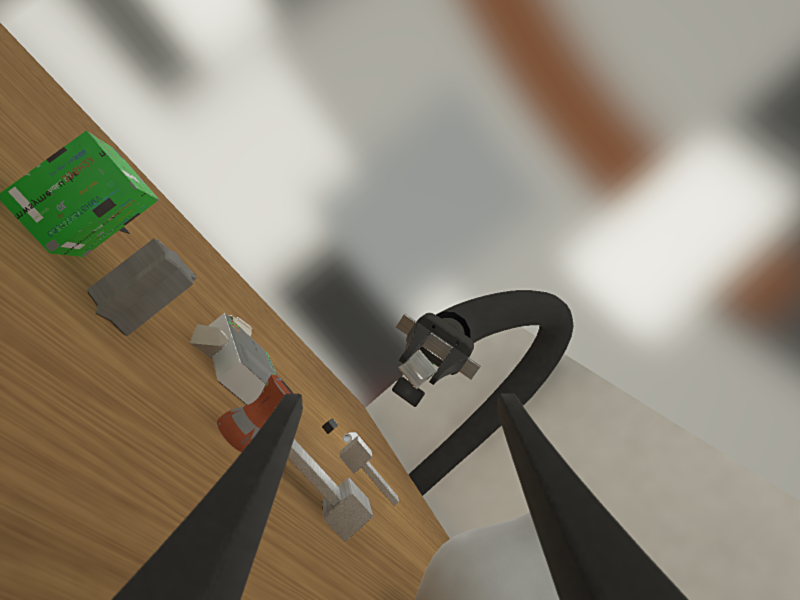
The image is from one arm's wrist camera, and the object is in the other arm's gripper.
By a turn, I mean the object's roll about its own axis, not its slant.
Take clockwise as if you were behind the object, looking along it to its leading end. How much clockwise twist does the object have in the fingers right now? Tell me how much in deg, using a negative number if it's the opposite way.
-14
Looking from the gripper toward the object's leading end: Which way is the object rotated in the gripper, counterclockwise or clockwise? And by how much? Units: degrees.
14 deg counterclockwise
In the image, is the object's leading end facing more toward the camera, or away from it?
toward
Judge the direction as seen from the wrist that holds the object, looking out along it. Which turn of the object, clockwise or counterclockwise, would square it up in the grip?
clockwise
